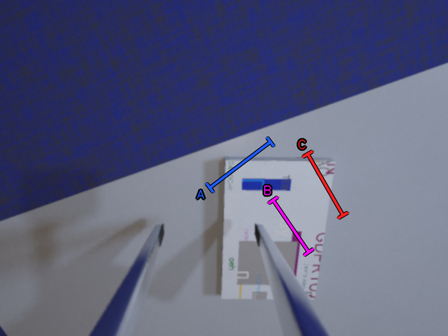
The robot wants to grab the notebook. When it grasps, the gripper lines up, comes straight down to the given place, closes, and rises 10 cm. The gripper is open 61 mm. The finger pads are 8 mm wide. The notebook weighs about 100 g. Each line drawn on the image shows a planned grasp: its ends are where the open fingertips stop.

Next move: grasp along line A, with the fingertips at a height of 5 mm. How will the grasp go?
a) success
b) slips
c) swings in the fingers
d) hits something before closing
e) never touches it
b
